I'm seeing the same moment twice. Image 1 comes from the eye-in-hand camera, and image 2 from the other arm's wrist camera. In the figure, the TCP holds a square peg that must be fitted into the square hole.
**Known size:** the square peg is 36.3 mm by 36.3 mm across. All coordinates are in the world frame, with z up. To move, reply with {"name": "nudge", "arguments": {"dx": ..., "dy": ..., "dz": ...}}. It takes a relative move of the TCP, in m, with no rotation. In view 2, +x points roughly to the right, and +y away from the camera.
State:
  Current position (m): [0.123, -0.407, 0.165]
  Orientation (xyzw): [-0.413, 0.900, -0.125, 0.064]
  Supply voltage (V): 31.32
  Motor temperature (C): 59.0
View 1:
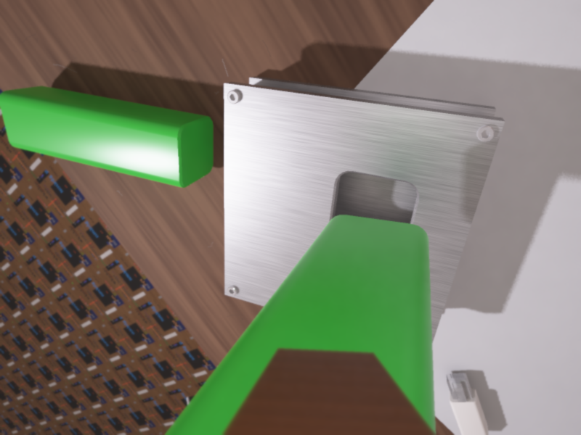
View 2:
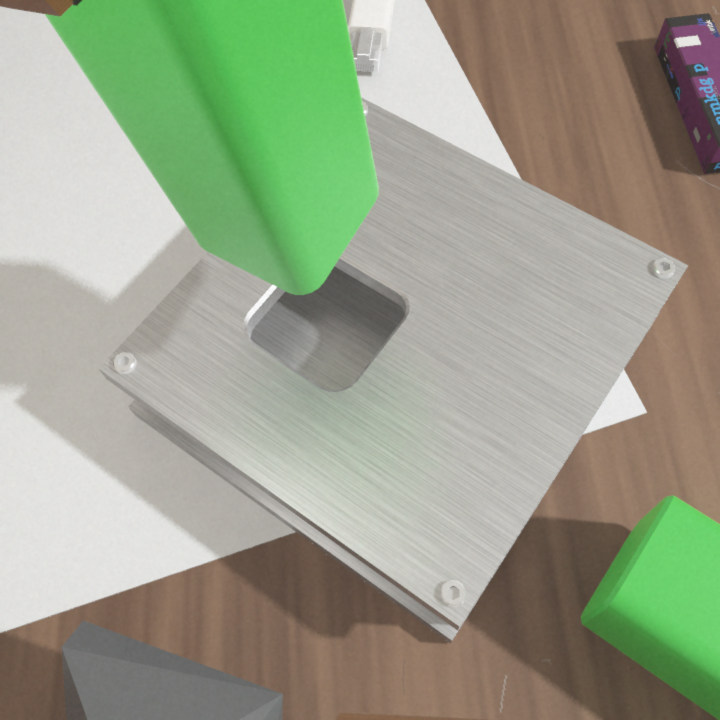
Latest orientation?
[-0.413, 0.900, -0.125, 0.064]

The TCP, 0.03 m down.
{"name": "nudge", "arguments": {"dx": 0.000, "dy": 0.000, "dz": -0.030}}
